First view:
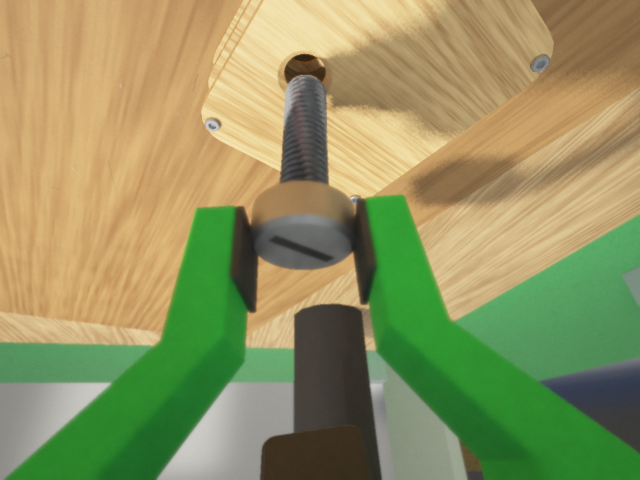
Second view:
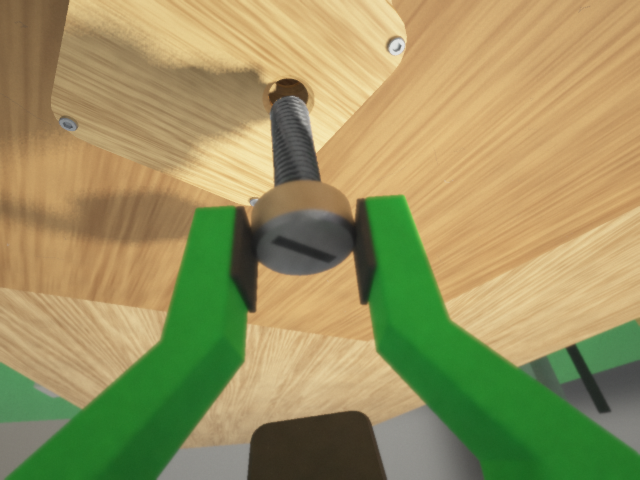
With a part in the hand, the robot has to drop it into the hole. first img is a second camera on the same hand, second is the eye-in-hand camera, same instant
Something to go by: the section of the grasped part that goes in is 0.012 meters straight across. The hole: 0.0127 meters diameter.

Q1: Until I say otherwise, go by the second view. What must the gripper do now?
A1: It's lined up and straight, so guide it straight in.
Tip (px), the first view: (305, 92)
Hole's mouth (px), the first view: (305, 78)
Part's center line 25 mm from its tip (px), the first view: (304, 156)
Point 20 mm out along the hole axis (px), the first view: (306, 121)
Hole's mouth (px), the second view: (288, 100)
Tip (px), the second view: (289, 113)
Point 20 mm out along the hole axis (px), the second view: (291, 141)
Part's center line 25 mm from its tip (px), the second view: (295, 167)
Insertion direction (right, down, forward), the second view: [-0.09, -0.81, 0.58]
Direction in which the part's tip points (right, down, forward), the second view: [-0.12, -0.79, 0.60]
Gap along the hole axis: 0.69 cm
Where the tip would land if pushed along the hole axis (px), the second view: (288, 100)
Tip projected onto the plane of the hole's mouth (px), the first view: (305, 78)
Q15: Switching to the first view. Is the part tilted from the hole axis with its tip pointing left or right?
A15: Right
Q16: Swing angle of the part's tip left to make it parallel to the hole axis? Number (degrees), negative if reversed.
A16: 2
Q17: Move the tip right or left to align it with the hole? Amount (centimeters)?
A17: 0.01 cm left
